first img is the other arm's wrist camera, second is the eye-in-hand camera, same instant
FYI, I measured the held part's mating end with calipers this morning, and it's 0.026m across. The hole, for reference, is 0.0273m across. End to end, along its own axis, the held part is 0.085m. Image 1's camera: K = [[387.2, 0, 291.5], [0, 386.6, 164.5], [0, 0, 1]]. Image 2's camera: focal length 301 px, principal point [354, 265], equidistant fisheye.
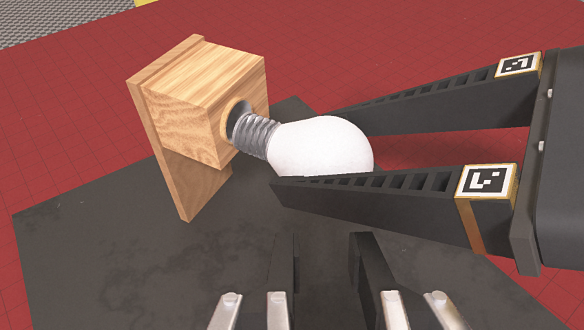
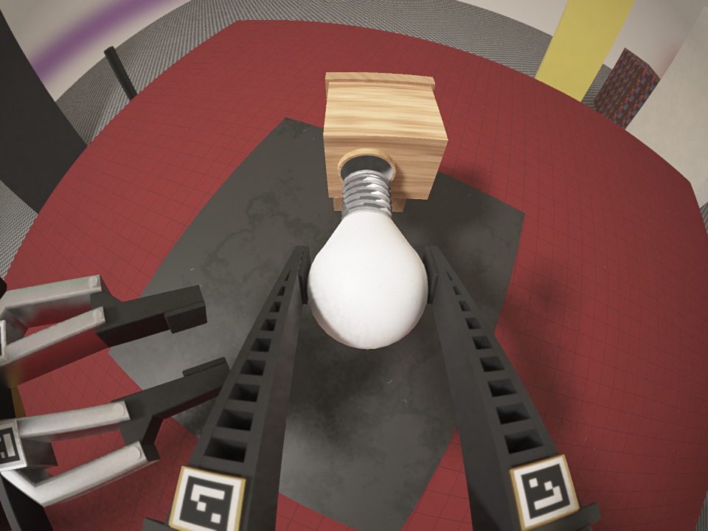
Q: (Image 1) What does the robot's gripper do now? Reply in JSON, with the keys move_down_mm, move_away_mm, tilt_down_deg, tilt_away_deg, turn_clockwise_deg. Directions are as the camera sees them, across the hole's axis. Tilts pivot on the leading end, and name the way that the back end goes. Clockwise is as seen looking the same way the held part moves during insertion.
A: {"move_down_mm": -4.3, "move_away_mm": -4.8, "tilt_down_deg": -2, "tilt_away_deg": -1, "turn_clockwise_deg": 0}
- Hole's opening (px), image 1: [239, 121]
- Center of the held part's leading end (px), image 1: [243, 130]
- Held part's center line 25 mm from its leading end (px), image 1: [277, 143]
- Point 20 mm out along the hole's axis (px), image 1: [266, 131]
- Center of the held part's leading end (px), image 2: [366, 184]
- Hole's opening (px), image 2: [366, 173]
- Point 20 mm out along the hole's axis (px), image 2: [367, 204]
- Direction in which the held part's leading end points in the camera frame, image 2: [0.01, -0.93, 0.38]
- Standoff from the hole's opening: 2 mm
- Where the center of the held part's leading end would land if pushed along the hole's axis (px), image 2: [366, 181]
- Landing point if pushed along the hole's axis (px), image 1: [240, 129]
